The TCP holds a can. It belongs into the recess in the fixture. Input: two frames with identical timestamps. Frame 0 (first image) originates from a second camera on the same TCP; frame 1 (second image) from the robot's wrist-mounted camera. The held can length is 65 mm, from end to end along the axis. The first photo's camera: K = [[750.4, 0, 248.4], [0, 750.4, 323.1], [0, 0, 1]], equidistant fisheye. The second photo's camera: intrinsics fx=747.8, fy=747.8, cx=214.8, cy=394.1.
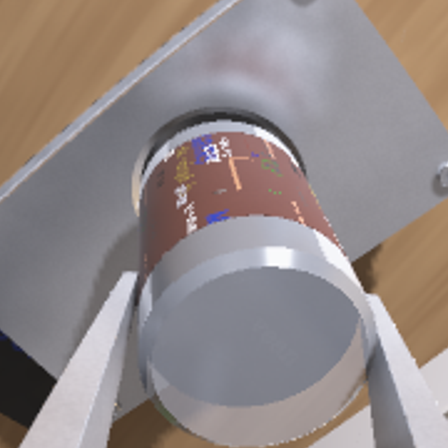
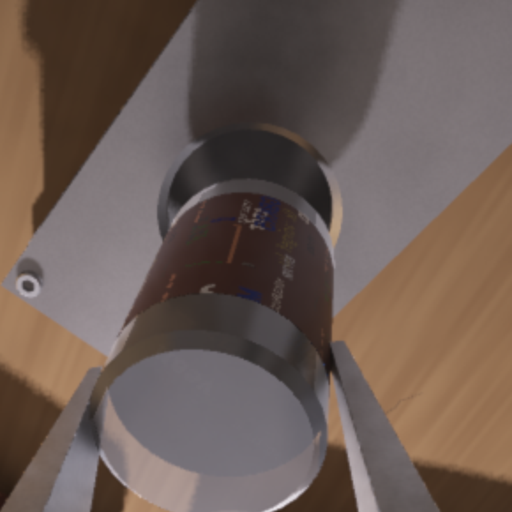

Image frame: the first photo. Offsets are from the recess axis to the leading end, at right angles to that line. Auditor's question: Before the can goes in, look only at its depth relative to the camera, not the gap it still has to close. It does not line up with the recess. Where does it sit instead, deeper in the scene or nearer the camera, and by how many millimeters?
Nearer the camera, 4.2 mm
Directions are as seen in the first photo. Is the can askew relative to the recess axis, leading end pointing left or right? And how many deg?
Left, 6 degrees
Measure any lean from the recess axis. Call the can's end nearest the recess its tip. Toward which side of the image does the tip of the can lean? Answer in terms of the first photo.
Left
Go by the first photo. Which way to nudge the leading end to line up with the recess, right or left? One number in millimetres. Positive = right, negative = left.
-0.5
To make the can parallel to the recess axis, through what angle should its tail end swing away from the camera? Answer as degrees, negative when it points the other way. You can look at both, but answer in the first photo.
1
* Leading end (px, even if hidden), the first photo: [221, 197]
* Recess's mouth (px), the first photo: [219, 191]
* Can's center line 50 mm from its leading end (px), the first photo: [249, 311]
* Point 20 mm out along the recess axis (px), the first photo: [218, 226]
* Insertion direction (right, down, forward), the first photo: [-0.03, -0.55, 0.84]
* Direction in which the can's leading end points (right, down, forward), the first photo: [-0.12, -0.53, 0.84]
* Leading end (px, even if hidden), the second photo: [249, 257]
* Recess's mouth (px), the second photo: [249, 217]
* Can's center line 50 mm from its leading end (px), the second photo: [218, 385]
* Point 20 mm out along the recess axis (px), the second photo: [247, 251]
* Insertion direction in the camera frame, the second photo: [0.05, -0.56, 0.83]
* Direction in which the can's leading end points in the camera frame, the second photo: [0.14, -0.58, 0.80]
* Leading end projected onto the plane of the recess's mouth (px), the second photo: [250, 234]
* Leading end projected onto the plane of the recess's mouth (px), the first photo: [221, 175]
